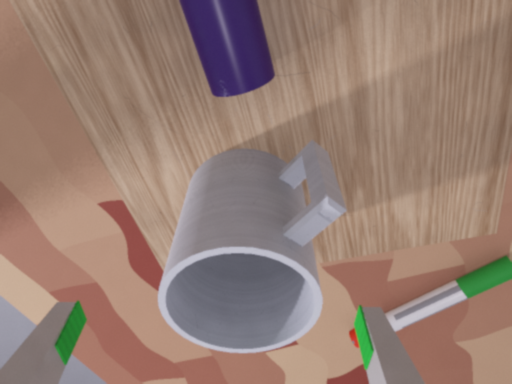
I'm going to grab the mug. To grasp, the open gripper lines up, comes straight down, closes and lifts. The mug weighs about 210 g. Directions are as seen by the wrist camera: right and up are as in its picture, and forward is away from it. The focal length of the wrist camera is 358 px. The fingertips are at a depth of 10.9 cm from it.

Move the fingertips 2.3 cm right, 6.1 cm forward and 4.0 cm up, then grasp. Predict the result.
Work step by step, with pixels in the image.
Open fingertips: (194, 182) and (369, 185)
Their height above the table: 5.5 cm
Way in: clear.
The fingers overlap it by 2.0 cm from their tips.
Width at the pads: 1.7 cm
Once gripped, the pads press on it head-on.
Weight: about 210 g
Center of mass: (250, 230), 5.6 cm horizontally from the middle of where it's gripped
The pads can hold that.
Answer: It's held firmly, and lifts cleanly.
